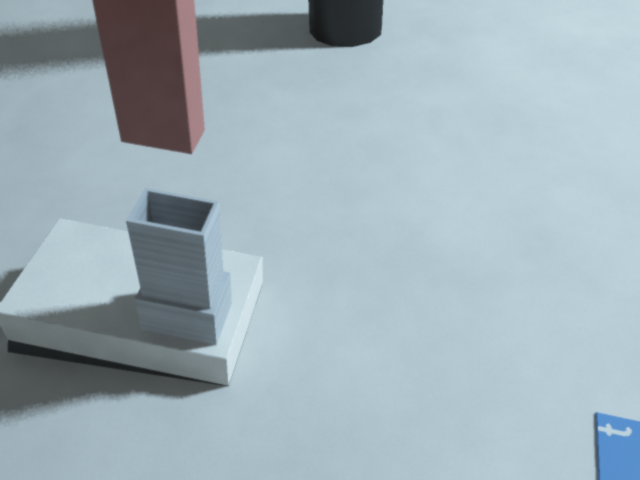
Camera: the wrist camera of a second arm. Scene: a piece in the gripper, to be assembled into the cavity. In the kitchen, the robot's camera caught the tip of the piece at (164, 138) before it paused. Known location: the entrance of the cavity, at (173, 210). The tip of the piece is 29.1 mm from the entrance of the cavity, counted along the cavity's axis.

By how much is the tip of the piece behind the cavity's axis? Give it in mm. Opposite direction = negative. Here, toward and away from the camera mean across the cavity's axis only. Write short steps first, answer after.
Tip at (164, 138), cavity at (173, 210)
Gap along the axis ≈ 29.1 mm
Pushed straight in, it lands at (173, 210)
Its miss has a component of 0.5 px away from the viewer
Scale that way ≈ 2.11 px/mm
Offset = 0.5 / 2.11 = 0.2 mm
Answer: 0.2

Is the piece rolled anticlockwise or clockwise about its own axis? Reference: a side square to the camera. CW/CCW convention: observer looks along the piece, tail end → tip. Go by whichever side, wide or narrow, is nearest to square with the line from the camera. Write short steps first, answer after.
Across its tip, its midline runs from (132, 132) to (195, 144)
Square to the camera, that would run from (129, 141) to (197, 135)
So it's rolled about 25° clockwise
Answer: clockwise

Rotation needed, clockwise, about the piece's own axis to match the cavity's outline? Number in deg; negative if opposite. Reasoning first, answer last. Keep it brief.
Across its tip, its midline runs from (132, 132) to (195, 144)
Matched to the cavity, that would run from (132, 132) to (195, 144)
So it's rolled about 0°
Answer: 0

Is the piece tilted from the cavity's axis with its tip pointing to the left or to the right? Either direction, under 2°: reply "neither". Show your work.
Tip at (164, 138)
30 mm back along its center line: (150, 44)
If it were straight, that would be at (151, 44)
The difference has a component of 0.5 px to the left
At about 3.98 px/mm, that's 0.5 / 3.98 = 0.1 mm
Its tail end leans asin(0.1 / 30) = 0° that way
Answer: neither

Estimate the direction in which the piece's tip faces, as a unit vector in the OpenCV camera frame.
[-0.07, 0.69, 0.72]
